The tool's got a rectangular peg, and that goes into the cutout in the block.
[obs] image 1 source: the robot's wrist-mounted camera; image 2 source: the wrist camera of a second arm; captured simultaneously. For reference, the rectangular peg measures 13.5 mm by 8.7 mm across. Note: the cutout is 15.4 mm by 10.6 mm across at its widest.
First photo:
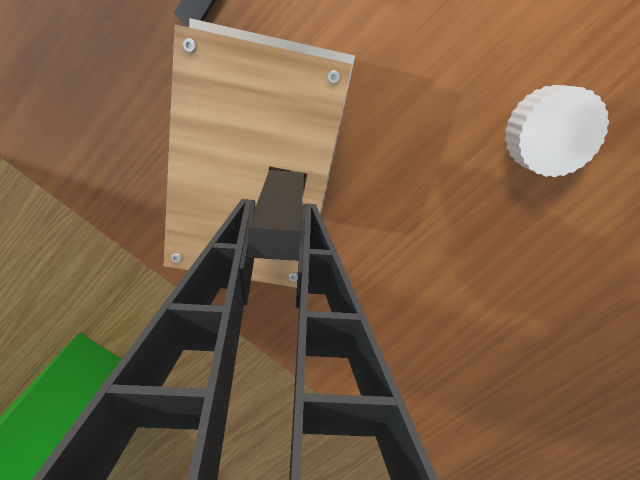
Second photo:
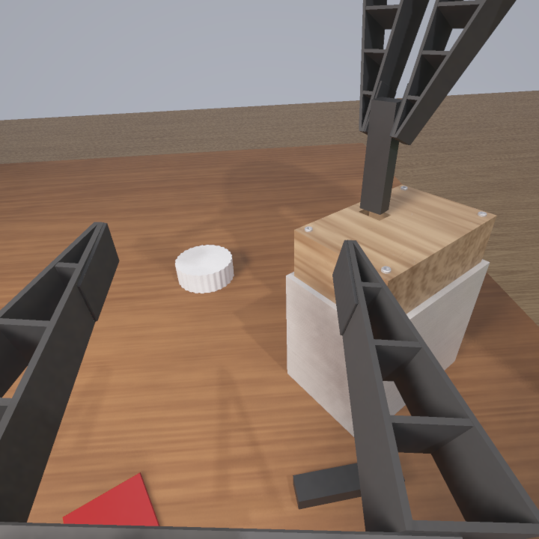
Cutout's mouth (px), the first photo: (286, 182)
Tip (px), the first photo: (286, 182)
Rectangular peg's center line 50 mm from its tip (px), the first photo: (276, 232)
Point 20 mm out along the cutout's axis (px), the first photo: (283, 198)
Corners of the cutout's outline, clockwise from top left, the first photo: (269, 166), (307, 173), (302, 198), (265, 191)
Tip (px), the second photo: (374, 208)
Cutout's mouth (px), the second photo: (374, 213)
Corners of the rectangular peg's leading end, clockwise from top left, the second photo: (359, 208), (368, 203), (388, 209), (380, 215)
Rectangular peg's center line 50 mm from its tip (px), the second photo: (386, 116)
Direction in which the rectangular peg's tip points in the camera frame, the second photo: [0.04, 0.82, 0.56]
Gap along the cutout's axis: 3 mm
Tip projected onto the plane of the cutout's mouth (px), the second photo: (373, 214)
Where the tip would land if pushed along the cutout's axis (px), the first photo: (286, 179)

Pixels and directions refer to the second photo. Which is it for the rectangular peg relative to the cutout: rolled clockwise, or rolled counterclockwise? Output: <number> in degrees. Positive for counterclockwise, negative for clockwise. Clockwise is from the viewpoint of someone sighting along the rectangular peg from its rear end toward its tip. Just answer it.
7

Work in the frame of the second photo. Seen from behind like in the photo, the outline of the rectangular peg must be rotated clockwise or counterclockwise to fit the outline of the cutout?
clockwise

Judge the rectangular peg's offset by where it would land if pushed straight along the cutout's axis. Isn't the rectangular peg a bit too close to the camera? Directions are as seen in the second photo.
Yes

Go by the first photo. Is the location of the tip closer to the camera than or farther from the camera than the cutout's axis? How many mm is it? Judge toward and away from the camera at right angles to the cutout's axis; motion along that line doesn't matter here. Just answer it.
Closer, 1 mm

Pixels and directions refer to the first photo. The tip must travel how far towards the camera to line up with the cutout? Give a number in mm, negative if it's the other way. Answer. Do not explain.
-1
